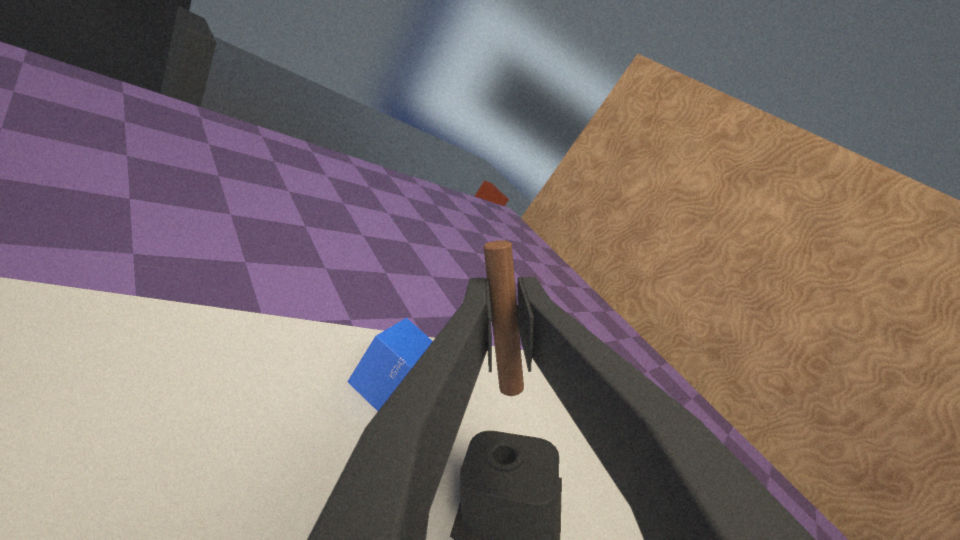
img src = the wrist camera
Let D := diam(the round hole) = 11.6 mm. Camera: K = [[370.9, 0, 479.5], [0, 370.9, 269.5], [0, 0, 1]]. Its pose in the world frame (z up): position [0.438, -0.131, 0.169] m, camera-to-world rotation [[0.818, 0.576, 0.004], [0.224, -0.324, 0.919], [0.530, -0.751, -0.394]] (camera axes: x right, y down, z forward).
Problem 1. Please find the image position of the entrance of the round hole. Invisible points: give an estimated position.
(504,453)

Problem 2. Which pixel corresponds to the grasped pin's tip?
(511,389)

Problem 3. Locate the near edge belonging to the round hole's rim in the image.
(504,462)

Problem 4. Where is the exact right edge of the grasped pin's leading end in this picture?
(522,388)

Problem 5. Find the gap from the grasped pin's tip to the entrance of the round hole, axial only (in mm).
36.9 mm

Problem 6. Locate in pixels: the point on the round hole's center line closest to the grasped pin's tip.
(505,389)

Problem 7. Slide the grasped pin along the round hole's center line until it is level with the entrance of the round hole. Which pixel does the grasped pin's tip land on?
(510,452)

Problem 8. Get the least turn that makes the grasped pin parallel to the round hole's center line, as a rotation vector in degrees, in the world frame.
[-1, 5, -1]

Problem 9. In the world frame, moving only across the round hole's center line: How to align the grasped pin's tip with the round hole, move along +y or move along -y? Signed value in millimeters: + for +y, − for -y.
-1.2

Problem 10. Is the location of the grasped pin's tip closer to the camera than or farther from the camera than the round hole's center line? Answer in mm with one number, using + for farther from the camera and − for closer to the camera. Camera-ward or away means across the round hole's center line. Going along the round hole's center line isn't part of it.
0.7

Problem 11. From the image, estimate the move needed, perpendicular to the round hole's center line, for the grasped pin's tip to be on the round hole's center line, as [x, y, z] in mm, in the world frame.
[-2.4, -1.2, -1.6]

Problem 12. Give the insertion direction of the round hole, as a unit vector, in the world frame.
[0.56, 0.00, -0.83]

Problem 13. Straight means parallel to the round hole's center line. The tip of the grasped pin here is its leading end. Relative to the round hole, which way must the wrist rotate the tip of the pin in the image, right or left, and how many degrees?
Left, 5 degrees

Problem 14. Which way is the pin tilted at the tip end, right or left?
Right

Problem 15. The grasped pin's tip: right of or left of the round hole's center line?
right

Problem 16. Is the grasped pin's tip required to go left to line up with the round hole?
yes
